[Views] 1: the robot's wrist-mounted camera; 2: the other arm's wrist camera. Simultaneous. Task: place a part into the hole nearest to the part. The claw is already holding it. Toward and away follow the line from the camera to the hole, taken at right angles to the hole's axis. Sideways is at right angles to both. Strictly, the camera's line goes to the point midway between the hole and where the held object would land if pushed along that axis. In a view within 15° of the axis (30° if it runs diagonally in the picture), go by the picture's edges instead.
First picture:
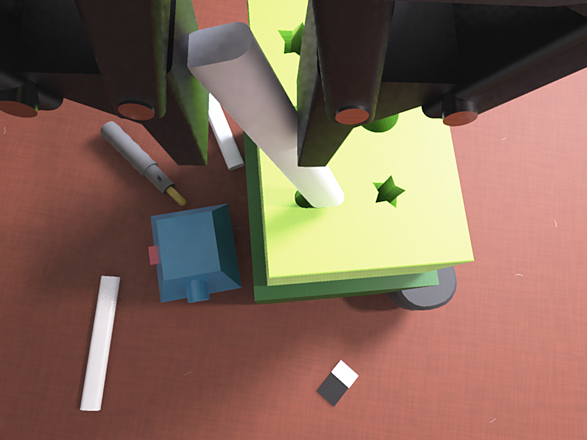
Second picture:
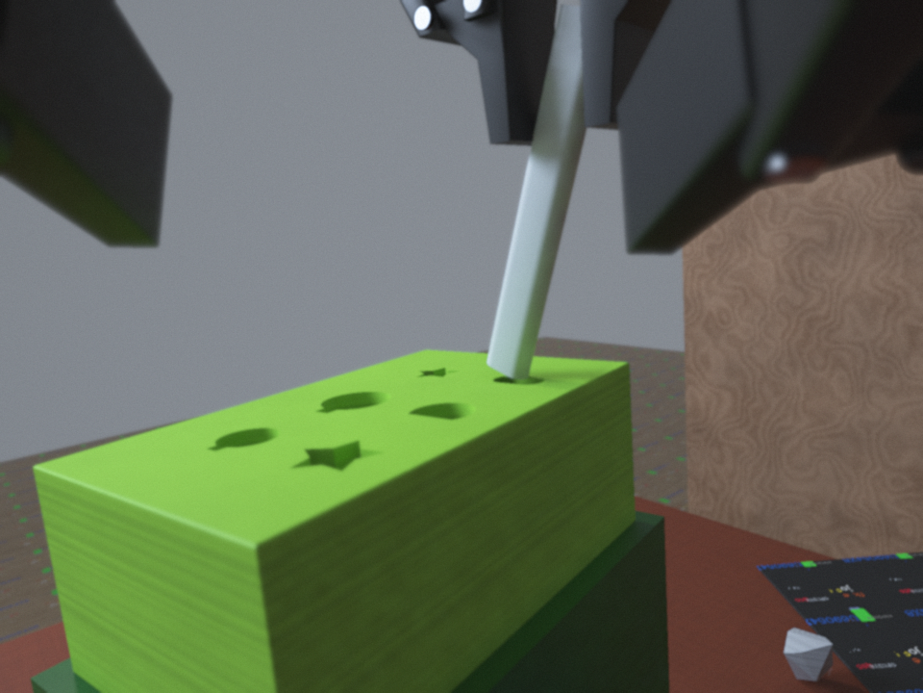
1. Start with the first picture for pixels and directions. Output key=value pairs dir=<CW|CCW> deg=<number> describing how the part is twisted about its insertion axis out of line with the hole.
dir=CW deg=4.5

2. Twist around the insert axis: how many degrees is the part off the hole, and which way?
4.5°, clockwise

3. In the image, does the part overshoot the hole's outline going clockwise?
Yes.

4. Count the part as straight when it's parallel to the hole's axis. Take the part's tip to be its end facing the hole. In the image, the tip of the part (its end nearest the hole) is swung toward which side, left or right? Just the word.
right

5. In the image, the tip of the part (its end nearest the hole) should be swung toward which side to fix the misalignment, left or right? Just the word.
left

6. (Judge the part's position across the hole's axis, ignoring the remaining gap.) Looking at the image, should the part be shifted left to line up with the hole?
Yes

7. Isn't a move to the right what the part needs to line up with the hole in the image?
No

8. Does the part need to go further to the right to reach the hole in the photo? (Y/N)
N
